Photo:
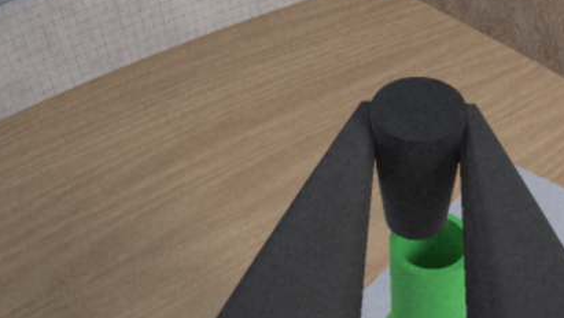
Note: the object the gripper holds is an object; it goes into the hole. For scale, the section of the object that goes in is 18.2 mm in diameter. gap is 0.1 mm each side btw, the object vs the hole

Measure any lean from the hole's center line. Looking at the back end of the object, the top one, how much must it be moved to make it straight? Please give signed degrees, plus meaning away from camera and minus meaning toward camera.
+6.2°

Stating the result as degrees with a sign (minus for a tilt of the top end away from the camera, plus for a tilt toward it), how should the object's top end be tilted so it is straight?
-6.2°

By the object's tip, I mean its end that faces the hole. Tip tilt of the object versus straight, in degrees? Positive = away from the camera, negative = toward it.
+6.2°

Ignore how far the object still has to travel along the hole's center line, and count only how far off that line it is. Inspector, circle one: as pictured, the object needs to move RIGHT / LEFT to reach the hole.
Right

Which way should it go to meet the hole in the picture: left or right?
Right

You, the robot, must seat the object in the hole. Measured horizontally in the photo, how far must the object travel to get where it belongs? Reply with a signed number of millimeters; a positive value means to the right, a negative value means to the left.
+4 mm
